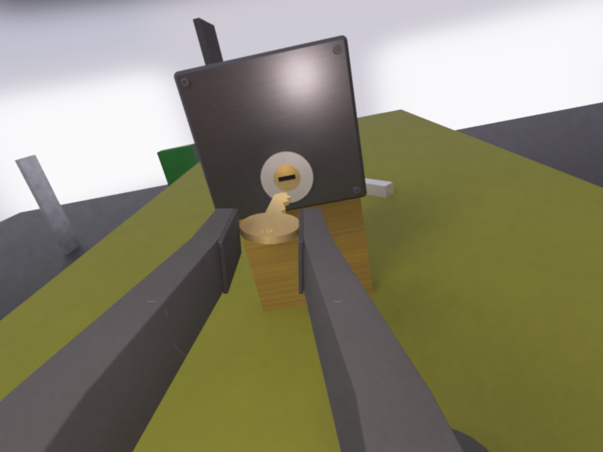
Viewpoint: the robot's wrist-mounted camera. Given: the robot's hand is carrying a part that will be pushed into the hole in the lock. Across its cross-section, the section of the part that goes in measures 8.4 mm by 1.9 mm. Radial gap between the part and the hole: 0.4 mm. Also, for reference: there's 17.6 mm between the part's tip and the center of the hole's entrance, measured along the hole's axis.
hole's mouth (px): (286, 178)
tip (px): (284, 194)
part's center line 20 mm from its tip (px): (277, 209)
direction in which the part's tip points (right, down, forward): [0.09, -0.41, 0.91]
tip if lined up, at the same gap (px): (285, 188)
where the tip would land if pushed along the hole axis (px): (285, 184)
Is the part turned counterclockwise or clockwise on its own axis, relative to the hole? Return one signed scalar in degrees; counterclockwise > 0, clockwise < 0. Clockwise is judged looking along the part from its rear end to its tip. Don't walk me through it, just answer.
-11
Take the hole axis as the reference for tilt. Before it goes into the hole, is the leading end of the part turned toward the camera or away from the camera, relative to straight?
toward
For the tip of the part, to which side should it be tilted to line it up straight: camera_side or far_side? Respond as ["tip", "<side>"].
["tip", "far_side"]
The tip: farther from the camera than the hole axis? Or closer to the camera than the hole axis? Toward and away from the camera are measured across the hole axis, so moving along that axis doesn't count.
farther
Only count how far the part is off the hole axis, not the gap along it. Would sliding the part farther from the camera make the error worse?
Yes
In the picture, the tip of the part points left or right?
right
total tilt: 5 degrees
